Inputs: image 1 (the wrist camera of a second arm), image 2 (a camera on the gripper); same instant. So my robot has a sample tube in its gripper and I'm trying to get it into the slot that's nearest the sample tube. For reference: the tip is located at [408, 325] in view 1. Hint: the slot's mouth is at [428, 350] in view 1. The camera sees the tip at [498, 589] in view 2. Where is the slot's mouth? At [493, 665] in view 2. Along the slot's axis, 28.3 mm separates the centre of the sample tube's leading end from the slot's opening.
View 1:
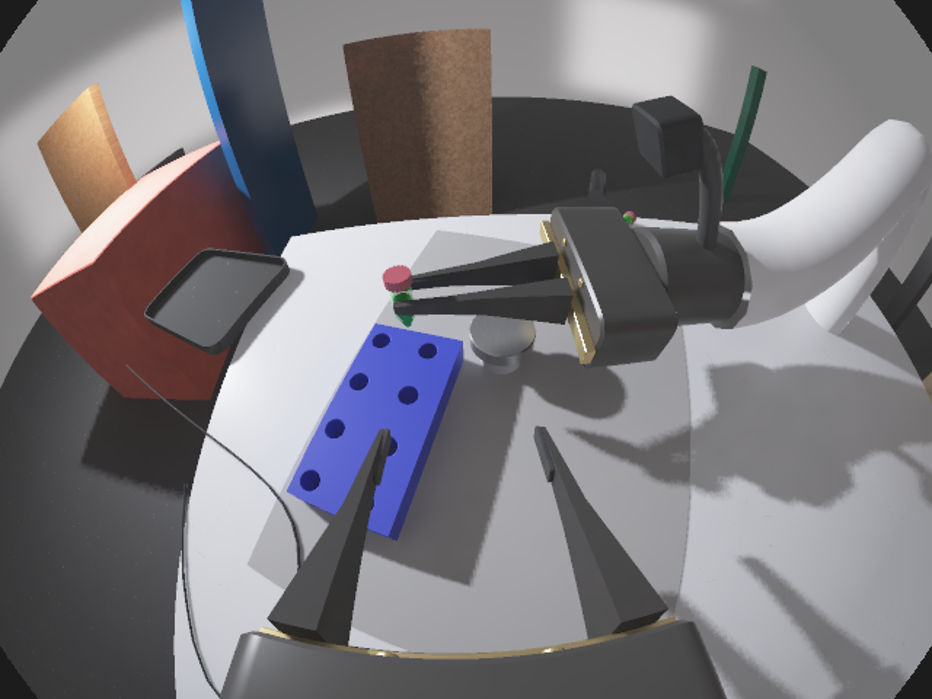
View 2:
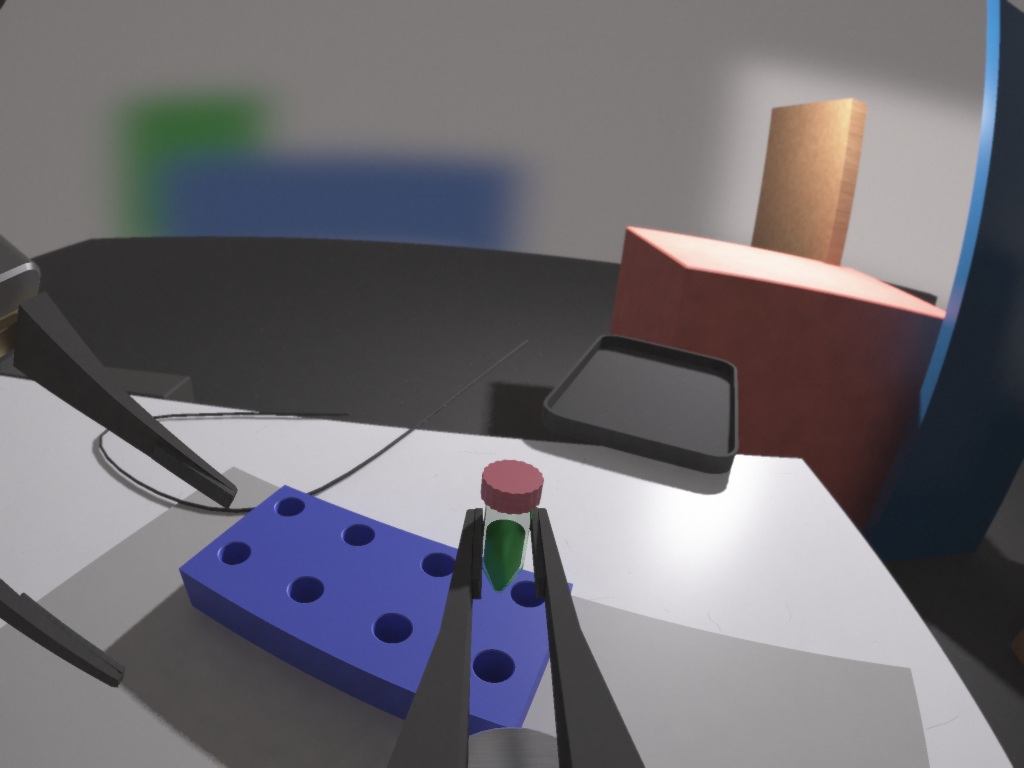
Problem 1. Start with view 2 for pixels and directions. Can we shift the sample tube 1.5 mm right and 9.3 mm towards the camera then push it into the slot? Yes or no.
Yes. It's already straight, so go ahead.

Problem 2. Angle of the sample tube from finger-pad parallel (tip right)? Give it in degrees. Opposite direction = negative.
-6
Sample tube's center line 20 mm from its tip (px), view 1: [403, 303]
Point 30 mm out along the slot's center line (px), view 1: [422, 322]
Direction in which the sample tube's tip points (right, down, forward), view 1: [0.04, 0.62, 0.78]
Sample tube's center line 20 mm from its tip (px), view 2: [504, 542]
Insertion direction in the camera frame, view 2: [-0.10, 0.91, 0.40]
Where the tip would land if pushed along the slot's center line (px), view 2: [491, 644]
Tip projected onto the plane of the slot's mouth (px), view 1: [415, 352]
